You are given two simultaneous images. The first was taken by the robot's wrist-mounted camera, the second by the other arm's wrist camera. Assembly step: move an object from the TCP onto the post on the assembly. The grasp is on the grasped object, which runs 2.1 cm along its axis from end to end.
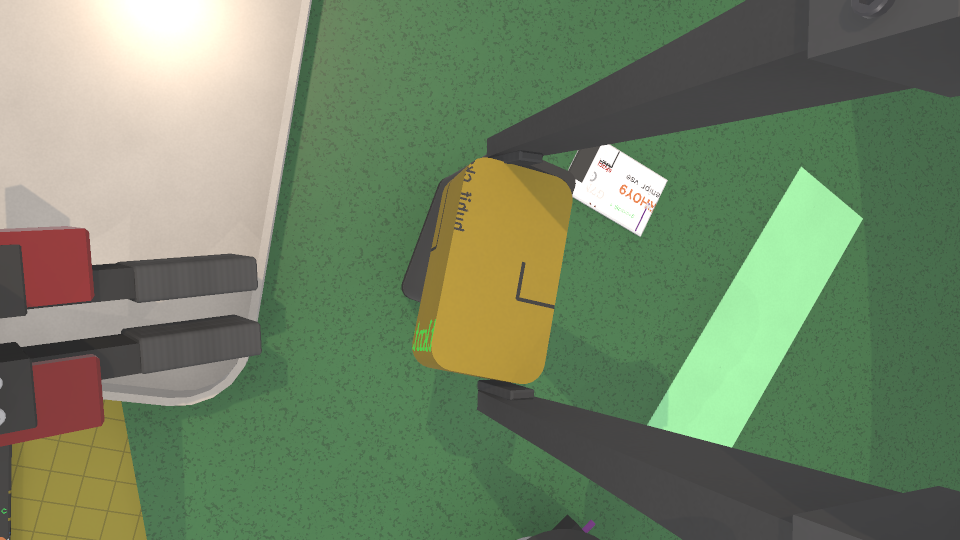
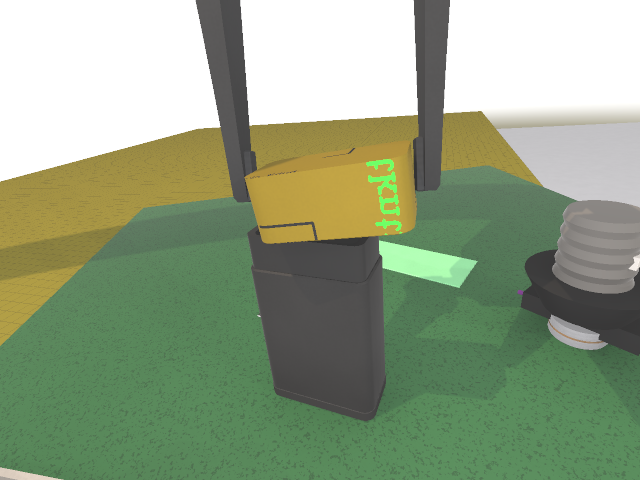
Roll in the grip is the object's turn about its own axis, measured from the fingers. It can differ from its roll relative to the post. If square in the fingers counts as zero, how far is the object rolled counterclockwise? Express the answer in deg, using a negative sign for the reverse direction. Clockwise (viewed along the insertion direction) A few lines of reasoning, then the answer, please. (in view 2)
Across its leading end, its midline runs from (273, 229) to (416, 216)
Square in the fingers, that would run from (269, 234) to (415, 211)
So it's rolled about 11° clockwise
=> -11

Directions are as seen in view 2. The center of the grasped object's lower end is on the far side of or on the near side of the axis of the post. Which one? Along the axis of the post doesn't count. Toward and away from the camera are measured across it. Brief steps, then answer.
View 2: leading end at (339, 223), post at (312, 227)
View 1: leading end at (478, 278), post at (513, 237)
Let g be the gap along the axis, d the offset away from view 2's camera, and s the offset to the right in view 2
s ≈ 9.6 mm
In view 2 it looks 0.4 mm out along the axis: 0.92 g + 0.38 d - 0.02 s = 0.4
In view 1 it looks -10.2 mm out along the axis: 0.3 g + 0.95 d - 0.05 s = -10.2
Solving: g = 5.6 mm, d = -12.0 mm
=> near side

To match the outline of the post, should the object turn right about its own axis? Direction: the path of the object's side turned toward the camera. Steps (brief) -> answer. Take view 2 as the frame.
Across its leading end, its midline runs from (273, 229) to (416, 216)
Matched to the post, that would run from (277, 225) to (415, 220)
So it's rolled about 8° right
=> no

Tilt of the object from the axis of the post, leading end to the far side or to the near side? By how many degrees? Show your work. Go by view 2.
Leading end at (339, 223)
20 mm back along its center line: (328, 162)
If it were straight, that would be at (335, 162)
The difference has a component of 0.7 px to the far side
At about 0.74 px/mm, that's 0.7 / 0.74 = 0.9 mm
Its rear end leans asin(0.9 / 20) = 3° that way, so its leading end points to the near side
=> 3° to the near side

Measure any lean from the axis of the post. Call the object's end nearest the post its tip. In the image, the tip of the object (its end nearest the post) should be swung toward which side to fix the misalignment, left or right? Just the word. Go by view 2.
left

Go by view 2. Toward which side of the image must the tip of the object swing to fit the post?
Left
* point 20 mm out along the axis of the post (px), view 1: (539, 234)
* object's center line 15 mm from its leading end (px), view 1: (496, 272)
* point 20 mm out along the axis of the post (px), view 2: (306, 173)
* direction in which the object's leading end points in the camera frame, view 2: [0.20, 0.91, 0.36]
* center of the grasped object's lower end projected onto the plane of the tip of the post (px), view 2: (341, 238)
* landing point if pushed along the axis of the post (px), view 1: (472, 277)
